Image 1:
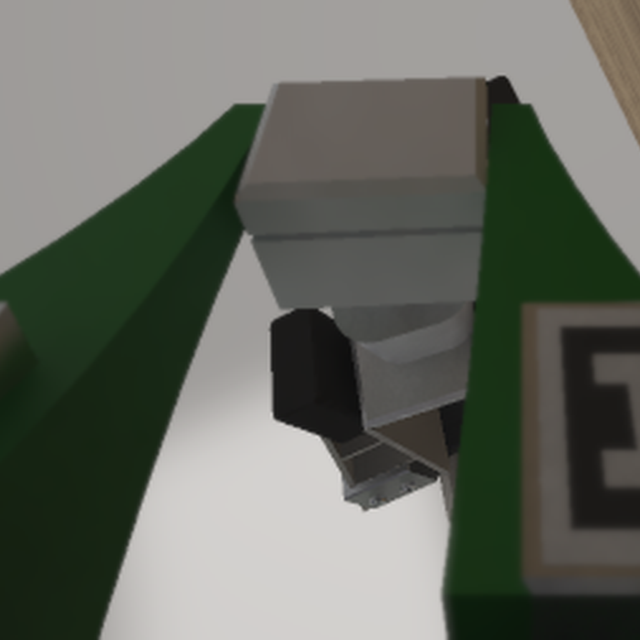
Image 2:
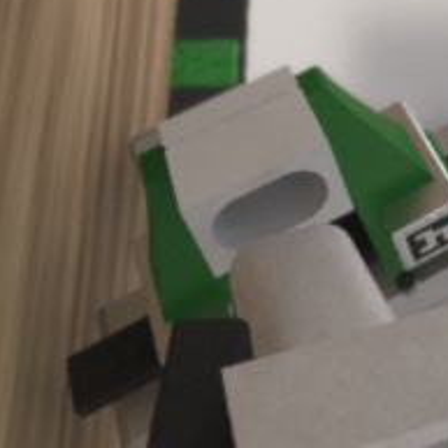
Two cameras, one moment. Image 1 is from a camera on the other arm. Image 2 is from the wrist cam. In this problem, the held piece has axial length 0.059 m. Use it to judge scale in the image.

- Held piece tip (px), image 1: (401, 290)
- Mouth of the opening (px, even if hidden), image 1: (393, 243)
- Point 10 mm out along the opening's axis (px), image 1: (401, 281)
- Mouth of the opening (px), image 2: (270, 210)
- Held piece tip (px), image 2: (292, 265)
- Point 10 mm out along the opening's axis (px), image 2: (288, 255)
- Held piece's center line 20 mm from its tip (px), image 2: (322, 339)
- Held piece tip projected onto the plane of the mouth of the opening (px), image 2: (271, 211)
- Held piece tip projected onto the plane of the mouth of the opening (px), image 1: (393, 245)
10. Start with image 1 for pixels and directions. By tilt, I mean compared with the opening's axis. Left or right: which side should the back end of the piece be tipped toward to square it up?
Left
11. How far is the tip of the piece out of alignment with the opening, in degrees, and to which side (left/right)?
4 degrees, left
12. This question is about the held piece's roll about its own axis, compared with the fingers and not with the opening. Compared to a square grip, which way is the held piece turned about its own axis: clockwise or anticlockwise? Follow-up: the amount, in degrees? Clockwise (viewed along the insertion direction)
Anticlockwise, 5 degrees
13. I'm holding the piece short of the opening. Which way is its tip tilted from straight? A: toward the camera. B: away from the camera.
A
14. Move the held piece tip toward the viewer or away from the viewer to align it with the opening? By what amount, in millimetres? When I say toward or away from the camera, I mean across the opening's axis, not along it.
0 mm
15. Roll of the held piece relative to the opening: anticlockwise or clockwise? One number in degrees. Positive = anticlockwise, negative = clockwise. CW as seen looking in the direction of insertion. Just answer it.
-14
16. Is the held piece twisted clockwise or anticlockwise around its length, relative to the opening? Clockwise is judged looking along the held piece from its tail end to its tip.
Clockwise
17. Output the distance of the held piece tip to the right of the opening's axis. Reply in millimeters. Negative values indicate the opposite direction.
0
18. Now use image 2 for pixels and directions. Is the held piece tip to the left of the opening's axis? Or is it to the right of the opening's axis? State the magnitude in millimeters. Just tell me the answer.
0 mm
